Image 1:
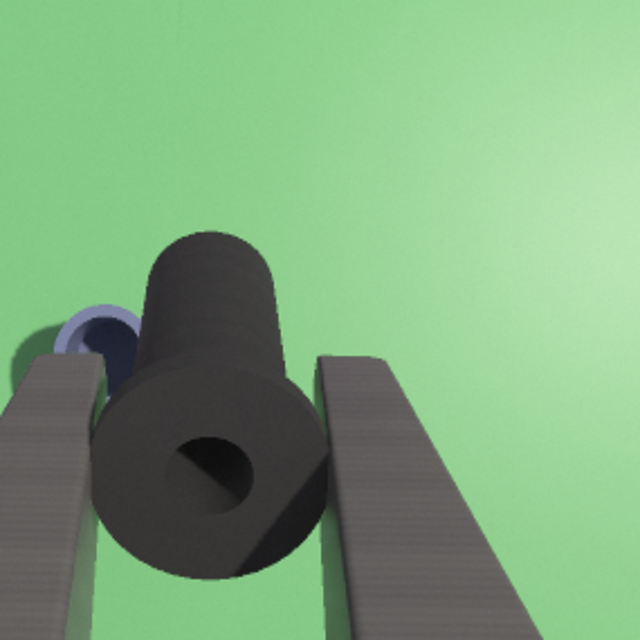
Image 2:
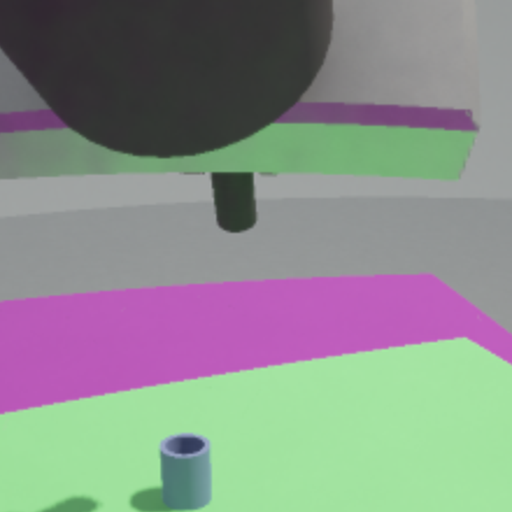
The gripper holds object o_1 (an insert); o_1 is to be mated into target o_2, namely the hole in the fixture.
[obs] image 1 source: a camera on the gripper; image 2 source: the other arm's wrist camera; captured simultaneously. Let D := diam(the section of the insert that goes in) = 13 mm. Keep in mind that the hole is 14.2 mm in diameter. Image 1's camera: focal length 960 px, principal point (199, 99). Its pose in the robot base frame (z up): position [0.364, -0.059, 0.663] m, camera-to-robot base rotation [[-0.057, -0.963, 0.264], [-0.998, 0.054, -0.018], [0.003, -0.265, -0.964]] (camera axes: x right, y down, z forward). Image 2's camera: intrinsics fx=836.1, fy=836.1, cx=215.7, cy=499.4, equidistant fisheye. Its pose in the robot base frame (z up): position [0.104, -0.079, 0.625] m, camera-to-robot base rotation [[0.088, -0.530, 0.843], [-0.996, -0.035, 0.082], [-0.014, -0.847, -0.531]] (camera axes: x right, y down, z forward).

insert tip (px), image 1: (210, 291)
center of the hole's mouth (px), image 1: (103, 356)
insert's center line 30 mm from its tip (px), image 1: (209, 476)
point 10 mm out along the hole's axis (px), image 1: (98, 355)
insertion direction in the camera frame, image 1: [0.00, 0.26, 0.96]
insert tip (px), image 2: (236, 219)
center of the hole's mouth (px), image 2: (185, 444)
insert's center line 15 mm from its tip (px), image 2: (233, 184)
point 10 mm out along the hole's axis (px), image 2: (184, 420)
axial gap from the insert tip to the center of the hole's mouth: 81.2 mm
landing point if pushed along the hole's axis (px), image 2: (237, 440)
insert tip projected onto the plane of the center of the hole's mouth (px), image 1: (204, 323)
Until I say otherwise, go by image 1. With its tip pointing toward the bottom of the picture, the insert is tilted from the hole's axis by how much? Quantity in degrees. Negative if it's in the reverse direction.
-30
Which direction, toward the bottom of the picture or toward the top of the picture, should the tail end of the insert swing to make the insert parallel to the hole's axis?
up
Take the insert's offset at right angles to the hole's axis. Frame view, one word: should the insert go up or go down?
down
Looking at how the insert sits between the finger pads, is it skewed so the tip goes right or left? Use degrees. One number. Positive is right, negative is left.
0
